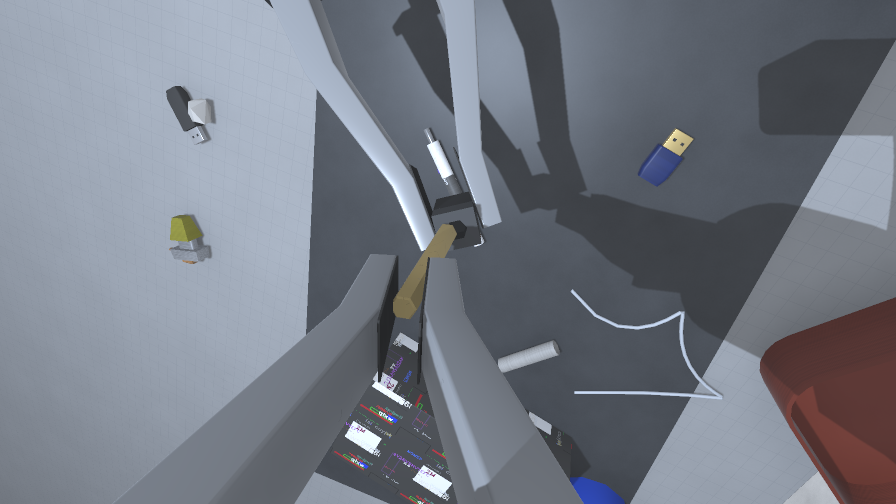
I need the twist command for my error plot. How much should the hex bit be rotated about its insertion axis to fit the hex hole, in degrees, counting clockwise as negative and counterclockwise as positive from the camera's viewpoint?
17°
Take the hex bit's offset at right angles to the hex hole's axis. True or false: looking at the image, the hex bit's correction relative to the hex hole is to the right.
True
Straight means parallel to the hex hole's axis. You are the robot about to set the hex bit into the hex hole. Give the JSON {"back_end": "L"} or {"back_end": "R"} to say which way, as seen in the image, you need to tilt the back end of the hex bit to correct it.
{"back_end": "R"}
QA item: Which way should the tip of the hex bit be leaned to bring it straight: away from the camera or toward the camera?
The tip should be leaned 7° away from the camera.
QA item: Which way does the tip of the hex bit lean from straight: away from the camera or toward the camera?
The tip leans 7° toward the camera.
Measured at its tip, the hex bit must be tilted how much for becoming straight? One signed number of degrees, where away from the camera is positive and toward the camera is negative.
+7°
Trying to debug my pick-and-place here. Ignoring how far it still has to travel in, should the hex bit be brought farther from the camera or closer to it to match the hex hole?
Closer
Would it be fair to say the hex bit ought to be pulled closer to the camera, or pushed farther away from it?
pulled
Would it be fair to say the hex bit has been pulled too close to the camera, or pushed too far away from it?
pushed
